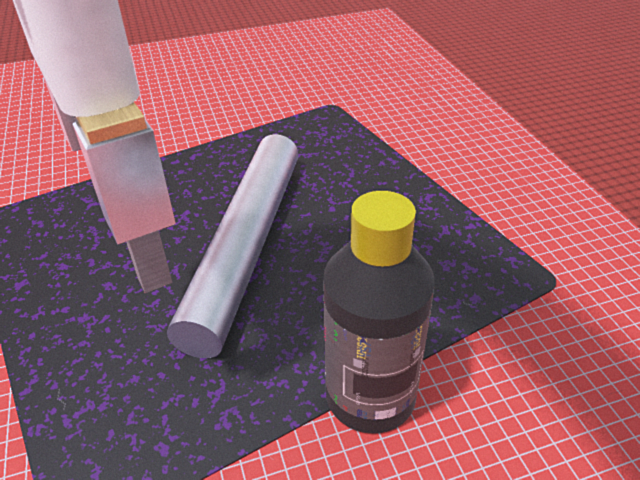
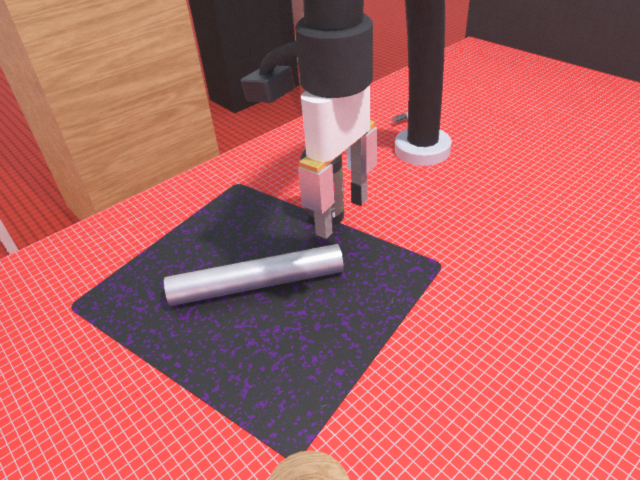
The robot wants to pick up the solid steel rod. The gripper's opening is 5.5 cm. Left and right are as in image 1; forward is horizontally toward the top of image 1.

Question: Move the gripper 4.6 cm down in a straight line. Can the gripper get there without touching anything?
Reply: Yes
